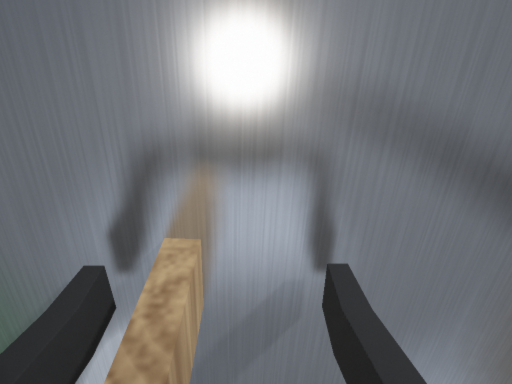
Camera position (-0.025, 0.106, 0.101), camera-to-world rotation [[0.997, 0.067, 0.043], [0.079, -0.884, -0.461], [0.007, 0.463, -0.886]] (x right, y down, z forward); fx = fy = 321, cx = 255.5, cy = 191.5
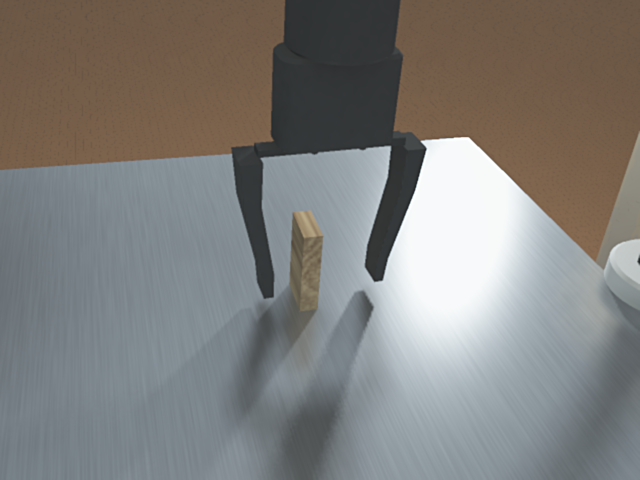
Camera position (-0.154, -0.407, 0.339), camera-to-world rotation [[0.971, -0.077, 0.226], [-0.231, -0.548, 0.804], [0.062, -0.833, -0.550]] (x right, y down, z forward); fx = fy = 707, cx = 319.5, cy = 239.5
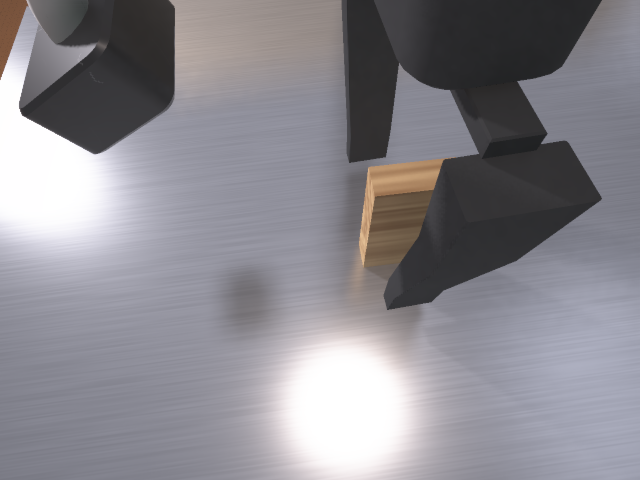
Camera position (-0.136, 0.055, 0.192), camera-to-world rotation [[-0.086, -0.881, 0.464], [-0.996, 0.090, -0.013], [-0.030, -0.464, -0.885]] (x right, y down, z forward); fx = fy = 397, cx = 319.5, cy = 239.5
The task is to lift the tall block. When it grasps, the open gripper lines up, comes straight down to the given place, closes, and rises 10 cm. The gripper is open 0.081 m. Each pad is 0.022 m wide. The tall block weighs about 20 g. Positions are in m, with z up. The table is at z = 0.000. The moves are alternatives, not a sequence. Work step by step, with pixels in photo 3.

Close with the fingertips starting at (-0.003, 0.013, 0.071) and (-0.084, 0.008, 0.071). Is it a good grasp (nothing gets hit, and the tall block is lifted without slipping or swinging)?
Open fingertips: (400, 88) and (458, 259)
Their height above the table: 0.071 m
Way in: clear.
Between the pads: nothing. They close 0.005 m short of it.
Answer: No.

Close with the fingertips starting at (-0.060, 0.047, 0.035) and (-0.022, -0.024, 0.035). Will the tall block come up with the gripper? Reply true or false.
Open fingertips: (332, 251) and (470, 168)
Their height above the table: 0.035 m
Way in: clear.
The fingers overlap it by 0.032 m from their tips.
Width at the pads: 0.037 m
Once gripped, the pads press on it head-on.
Weight: about 20 g
Center of mass: (403, 220), 0.004 m horizontally from the middle of where it's gripped
The pads can hold that.
Answer: true

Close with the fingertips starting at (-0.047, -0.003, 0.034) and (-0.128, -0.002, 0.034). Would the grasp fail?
Open fingertips: (440, 218) and (486, 409)
Their height above the table: 0.034 m
Way in: a finger hits the tall block at (427, 163).
Answer: Yes

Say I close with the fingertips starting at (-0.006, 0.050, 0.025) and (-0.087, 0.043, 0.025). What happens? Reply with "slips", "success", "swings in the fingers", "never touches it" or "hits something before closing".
Open fingertips: (318, 169) and (349, 317)
Their height above the table: 0.025 m
Way in: clear.
Between the pads: nothing. They close 0.004 m to the side of it.
Answer: never touches it

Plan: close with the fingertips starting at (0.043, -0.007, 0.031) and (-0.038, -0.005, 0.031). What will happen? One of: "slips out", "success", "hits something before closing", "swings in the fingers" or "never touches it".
Open fingertips: (409, 84) and (438, 203)
Their height above the table: 0.031 m
Way in: a finger hits the tall block at (431, 160).
Answer: hits something before closing
